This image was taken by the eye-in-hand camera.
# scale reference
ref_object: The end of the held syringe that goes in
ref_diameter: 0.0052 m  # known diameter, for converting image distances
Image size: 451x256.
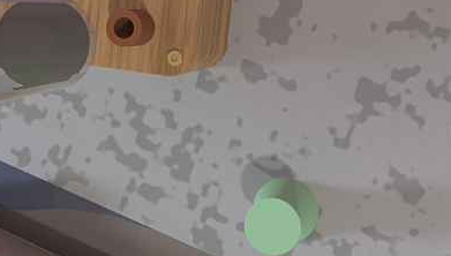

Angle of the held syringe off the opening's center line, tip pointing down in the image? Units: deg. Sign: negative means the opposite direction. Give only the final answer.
0
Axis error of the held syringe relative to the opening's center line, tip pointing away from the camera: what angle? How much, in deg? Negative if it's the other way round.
1
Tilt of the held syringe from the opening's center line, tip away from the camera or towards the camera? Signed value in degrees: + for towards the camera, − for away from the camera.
-1
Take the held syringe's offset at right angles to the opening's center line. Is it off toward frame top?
No
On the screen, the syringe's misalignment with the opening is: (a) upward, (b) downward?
(b) downward
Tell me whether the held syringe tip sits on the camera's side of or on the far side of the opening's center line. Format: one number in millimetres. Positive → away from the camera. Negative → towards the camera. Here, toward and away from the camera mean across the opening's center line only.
-1.0
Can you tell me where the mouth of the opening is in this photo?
(123, 28)
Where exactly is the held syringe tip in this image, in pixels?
(89, 39)
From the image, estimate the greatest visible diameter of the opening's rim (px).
22 px
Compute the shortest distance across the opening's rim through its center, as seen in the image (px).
20 px
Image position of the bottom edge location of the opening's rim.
(124, 38)
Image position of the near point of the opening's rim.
(133, 27)
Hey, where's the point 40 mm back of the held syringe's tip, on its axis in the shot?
(8, 45)
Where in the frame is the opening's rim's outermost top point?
(123, 17)
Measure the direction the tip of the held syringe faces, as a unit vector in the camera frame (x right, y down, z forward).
[0.21, -0.03, 0.98]
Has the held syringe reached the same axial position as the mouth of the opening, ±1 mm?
no
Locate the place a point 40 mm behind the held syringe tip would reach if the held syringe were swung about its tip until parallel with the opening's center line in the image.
(5, 44)
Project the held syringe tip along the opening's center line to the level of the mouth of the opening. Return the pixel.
(127, 36)
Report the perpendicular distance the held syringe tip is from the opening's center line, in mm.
2.5 mm
